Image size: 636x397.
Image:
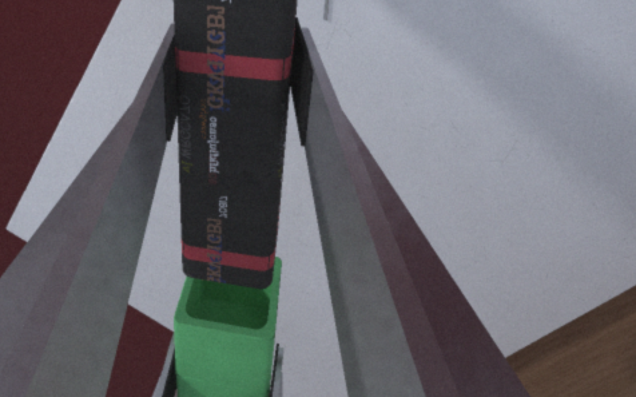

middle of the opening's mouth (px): (231, 287)
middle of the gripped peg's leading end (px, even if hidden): (232, 248)
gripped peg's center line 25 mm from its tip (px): (234, 192)
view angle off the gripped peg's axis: 43°
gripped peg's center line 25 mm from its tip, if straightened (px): (234, 192)
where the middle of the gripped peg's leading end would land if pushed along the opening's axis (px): (230, 303)
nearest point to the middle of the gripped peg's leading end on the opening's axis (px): (233, 233)
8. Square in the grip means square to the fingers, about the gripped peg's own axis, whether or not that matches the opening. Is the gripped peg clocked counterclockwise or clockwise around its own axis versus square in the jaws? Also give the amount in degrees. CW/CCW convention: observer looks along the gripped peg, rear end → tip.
8° clockwise
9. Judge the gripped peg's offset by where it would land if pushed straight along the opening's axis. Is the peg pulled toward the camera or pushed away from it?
pulled
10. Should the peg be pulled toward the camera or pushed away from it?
pushed
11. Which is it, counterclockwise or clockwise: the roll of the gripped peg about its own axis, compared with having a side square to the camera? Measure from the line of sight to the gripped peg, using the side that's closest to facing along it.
clockwise
